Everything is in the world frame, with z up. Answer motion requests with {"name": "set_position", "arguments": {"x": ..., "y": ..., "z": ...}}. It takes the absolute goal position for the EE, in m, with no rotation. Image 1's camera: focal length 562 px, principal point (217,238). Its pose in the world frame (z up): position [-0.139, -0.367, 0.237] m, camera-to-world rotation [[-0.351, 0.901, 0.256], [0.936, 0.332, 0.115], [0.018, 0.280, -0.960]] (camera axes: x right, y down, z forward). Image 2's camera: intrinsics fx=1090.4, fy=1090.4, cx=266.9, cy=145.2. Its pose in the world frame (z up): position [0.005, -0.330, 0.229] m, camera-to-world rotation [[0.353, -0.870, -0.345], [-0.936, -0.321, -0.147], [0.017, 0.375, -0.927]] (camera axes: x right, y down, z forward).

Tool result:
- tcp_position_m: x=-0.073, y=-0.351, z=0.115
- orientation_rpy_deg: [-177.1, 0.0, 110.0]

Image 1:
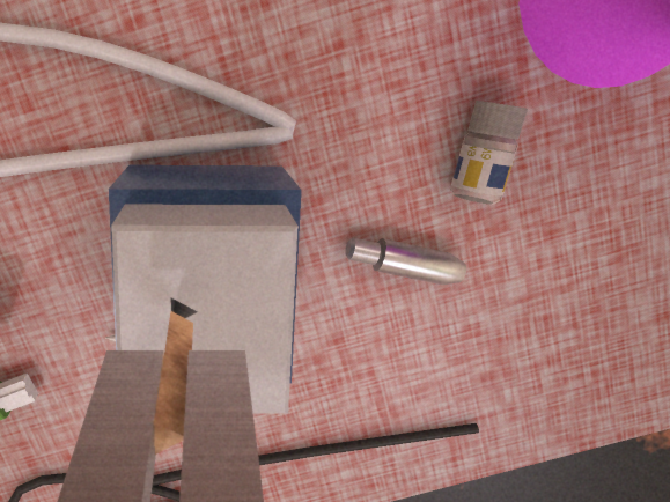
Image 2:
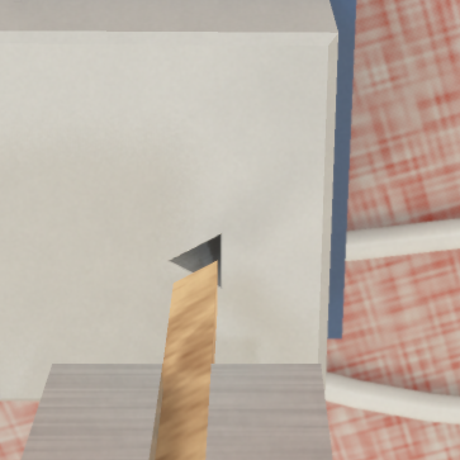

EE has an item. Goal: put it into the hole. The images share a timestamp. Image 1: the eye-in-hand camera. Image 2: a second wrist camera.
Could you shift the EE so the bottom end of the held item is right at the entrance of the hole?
{"name": "set_position", "arguments": {"x": -0.073, "y": -0.351, "z": 0.108}}

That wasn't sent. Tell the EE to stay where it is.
{"name": "set_position", "arguments": {"x": -0.073, "y": -0.351, "z": 0.115}}
